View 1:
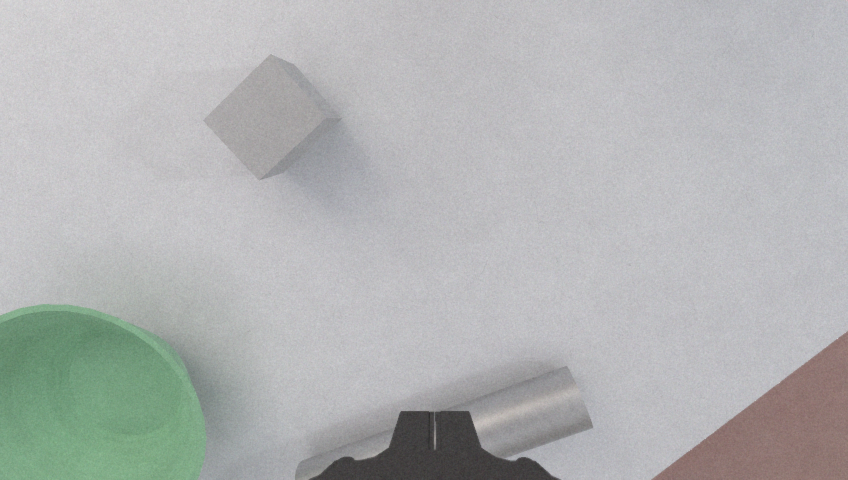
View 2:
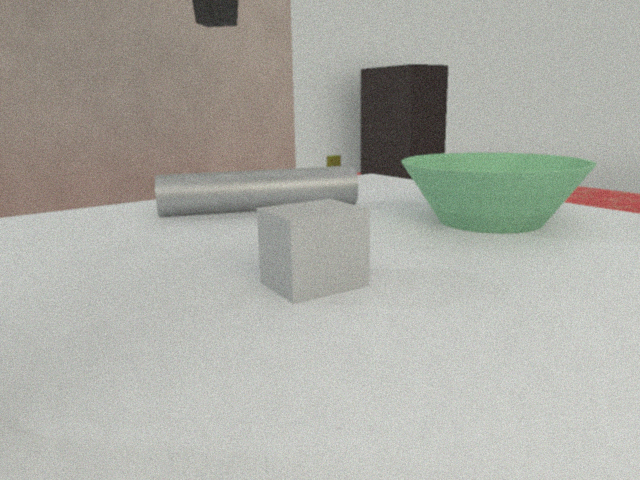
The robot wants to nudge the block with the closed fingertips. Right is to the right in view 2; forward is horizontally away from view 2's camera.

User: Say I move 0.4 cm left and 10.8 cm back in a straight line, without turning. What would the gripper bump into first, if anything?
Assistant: Nothing
